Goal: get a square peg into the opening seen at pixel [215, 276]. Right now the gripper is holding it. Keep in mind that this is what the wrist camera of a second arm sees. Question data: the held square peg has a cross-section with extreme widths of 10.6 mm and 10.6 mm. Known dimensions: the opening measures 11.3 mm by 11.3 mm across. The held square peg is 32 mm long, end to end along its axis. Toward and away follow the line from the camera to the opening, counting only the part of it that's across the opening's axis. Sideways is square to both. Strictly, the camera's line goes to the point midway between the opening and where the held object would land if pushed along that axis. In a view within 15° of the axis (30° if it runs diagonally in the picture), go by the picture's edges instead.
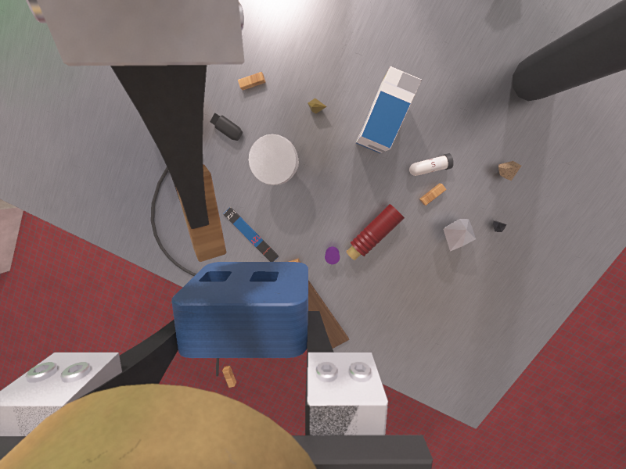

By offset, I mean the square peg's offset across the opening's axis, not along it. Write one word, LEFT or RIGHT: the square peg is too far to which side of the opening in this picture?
LEFT
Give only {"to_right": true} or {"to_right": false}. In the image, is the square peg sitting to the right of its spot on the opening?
{"to_right": false}
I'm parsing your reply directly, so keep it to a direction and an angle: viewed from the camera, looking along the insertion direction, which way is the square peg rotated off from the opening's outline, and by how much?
counterclockwise 31°
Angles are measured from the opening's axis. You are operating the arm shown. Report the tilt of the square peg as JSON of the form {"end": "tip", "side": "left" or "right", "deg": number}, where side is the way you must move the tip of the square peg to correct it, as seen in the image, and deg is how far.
{"end": "tip", "side": "left", "deg": 6}
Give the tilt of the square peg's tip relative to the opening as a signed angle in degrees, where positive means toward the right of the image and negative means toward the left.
+6°
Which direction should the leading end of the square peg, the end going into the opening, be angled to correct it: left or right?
left
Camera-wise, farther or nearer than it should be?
Nearer
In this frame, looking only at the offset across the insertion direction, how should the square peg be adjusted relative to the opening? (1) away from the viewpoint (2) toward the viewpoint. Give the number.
1
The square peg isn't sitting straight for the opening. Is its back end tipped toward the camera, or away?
Toward
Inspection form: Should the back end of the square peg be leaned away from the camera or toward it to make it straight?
The back end should be leaned 20° away from the camera.
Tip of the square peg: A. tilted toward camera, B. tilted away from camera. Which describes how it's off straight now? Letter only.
B
